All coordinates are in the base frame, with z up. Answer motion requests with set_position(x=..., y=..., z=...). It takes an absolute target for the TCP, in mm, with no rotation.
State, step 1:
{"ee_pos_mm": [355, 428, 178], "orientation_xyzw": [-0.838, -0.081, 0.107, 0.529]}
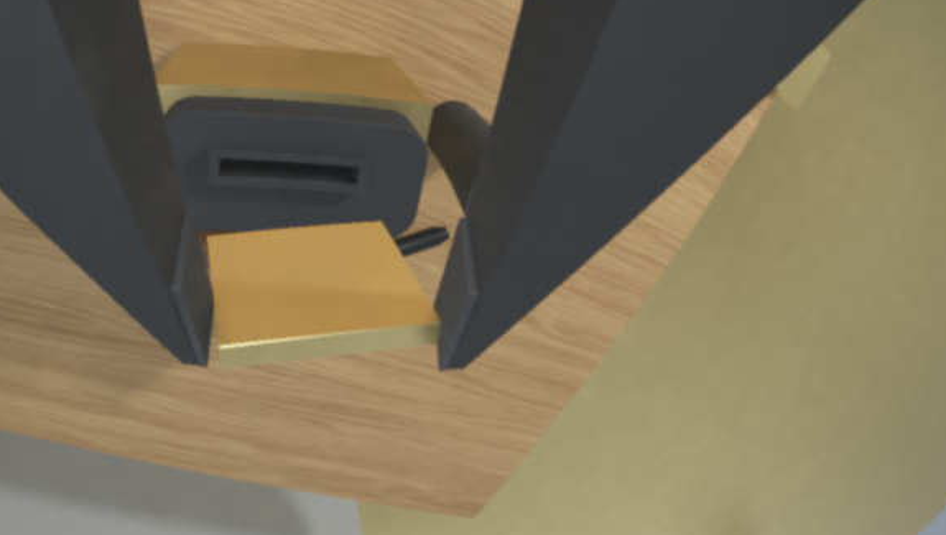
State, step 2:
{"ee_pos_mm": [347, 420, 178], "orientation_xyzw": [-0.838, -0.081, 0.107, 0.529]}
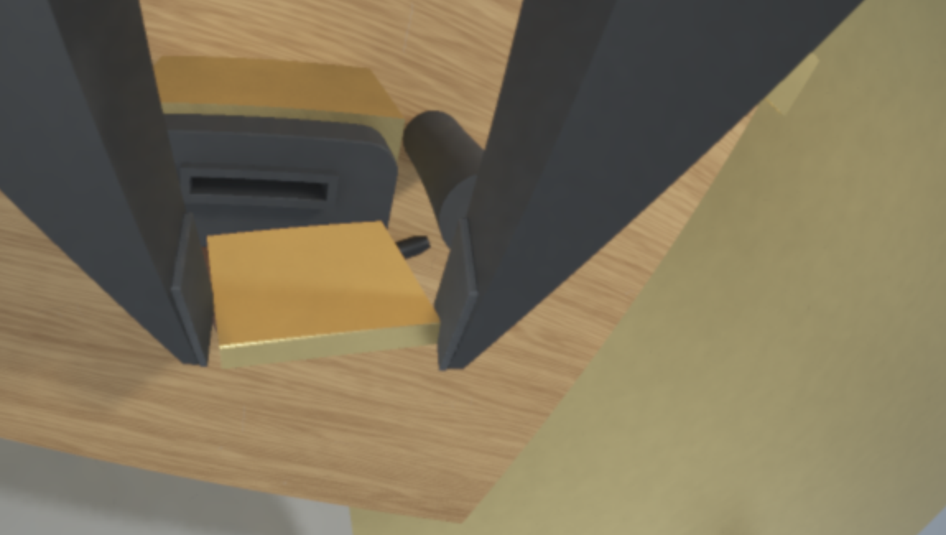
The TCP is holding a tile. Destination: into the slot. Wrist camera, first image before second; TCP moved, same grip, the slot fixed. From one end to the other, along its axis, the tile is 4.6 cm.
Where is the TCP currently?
[347, 420, 178]
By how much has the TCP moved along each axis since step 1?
[-8, -8, 0]
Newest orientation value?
[-0.838, -0.081, 0.107, 0.529]
